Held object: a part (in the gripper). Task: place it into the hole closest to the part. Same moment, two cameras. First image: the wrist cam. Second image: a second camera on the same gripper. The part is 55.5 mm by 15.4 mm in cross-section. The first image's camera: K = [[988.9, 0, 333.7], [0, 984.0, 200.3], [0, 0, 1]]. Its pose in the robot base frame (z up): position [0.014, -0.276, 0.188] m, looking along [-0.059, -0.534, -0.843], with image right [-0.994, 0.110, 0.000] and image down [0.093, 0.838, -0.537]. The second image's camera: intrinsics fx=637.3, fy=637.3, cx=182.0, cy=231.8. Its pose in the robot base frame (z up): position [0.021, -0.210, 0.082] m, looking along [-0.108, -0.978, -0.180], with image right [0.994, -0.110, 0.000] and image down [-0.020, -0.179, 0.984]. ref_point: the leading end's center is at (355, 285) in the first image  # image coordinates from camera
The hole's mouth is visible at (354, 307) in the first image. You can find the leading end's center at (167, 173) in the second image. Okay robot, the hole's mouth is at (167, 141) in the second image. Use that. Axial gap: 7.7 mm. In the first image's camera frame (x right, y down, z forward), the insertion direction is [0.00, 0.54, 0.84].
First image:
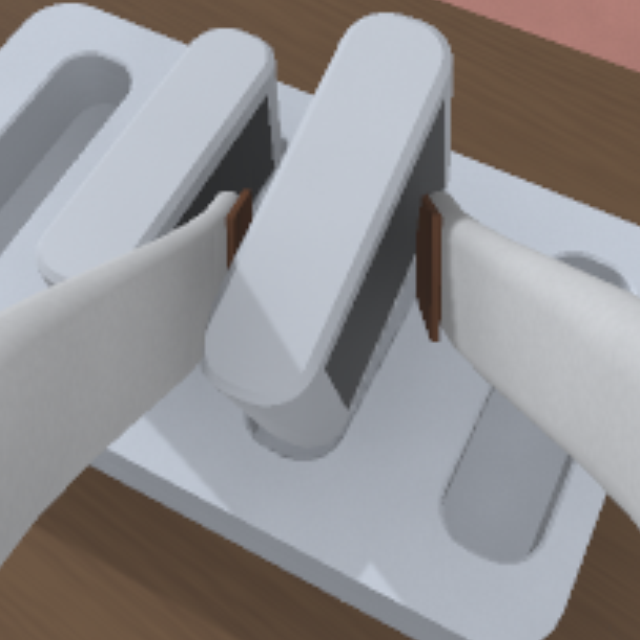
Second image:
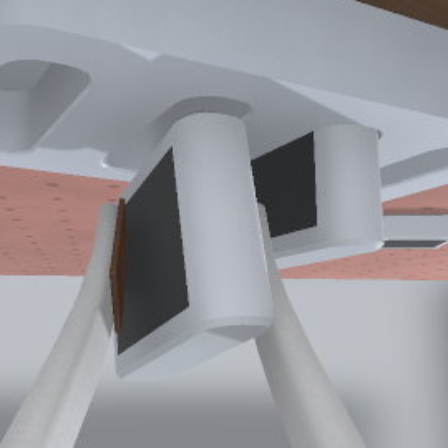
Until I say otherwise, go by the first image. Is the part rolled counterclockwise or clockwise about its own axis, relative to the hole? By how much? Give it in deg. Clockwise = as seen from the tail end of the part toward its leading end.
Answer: Counterclockwise, 3°
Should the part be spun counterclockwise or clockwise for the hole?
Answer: Clockwise
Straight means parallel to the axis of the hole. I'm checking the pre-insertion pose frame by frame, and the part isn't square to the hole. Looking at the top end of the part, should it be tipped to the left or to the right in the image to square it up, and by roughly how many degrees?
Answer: To the right, about 5°
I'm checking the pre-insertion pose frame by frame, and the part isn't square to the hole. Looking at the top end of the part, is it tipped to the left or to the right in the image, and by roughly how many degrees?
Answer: To the left, about 5°
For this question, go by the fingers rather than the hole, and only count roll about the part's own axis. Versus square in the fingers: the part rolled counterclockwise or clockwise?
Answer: Clockwise
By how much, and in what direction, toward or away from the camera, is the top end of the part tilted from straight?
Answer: 12° toward the camera
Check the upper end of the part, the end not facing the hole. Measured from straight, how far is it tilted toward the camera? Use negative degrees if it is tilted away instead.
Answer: 12°
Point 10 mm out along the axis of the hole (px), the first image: (355, 280)
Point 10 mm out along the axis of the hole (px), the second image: (167, 182)
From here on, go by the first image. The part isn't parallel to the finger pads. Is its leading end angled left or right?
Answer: Right
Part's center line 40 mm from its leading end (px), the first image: (331, 200)
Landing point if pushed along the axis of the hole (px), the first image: (355, 306)
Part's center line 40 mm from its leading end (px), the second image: (184, 343)
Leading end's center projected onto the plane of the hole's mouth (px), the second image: (167, 141)
